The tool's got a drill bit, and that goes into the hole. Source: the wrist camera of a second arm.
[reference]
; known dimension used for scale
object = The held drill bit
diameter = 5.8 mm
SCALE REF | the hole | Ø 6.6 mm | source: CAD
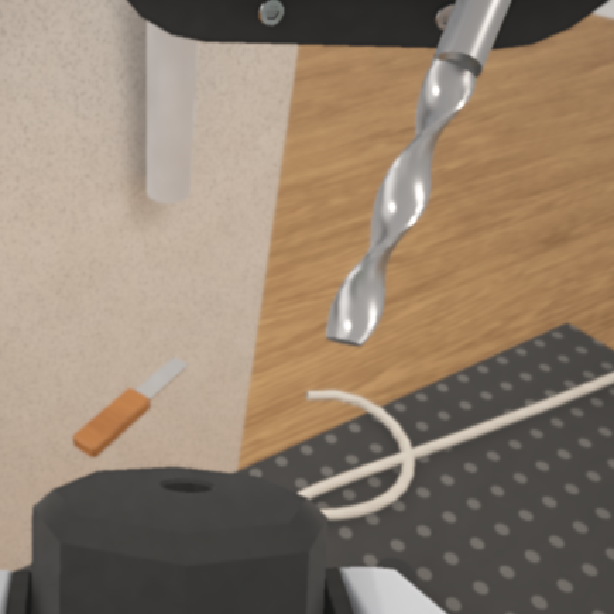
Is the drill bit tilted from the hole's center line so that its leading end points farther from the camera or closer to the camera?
closer
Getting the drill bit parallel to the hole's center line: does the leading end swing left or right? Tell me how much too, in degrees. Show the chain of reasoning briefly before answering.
Leading end at [343, 341]
30 mm back along its center line: [438, 108]
If it were straight, that would be at [355, 81]
The difference has a component of 92.2 px right
At about 9.09 px/mm, that's 92.2 / 9.09 = 10.1 mm
Its rear end leans asin(10.1 / 30) = 20° that way, so its leading end points left
=> right, 20°
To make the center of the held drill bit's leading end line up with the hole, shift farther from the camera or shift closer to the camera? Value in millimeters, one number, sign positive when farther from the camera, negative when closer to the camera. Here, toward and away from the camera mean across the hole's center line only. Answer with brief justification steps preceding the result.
Leading end at [343, 341], hole at [187, 485]
Gap along the axis ≈ 19.6 mm
Pushed straight in, it lands at [335, 504]
Its miss has a component of 8.2 px closer to the camera
Scale that way ≈ 1.95 px/mm
Offset = 8.2 / 1.95 = 4.2 mm
=> 4.2
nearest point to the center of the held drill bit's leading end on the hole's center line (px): [191, 337]
